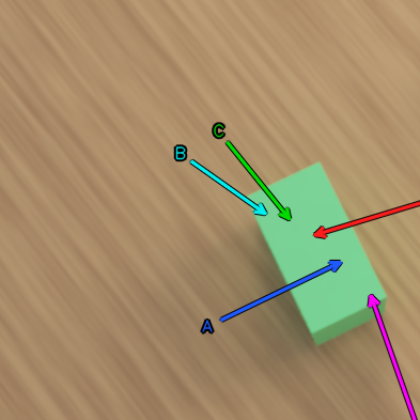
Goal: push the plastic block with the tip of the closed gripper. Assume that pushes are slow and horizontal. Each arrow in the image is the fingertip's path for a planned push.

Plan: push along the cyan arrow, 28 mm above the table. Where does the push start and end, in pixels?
From (191, 161) to (264, 213)

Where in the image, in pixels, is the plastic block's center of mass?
(318, 257)

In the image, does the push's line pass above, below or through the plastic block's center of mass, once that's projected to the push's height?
Through it

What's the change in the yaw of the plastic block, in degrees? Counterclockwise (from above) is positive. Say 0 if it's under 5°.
0
